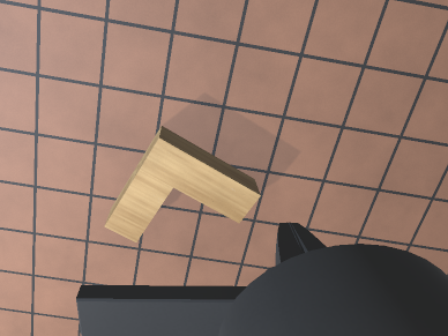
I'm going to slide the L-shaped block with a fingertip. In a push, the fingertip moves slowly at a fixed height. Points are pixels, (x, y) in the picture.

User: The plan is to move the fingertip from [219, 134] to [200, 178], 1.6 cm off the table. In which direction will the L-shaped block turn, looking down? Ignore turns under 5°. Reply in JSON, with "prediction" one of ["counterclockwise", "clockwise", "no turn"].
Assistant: {"prediction": "clockwise"}
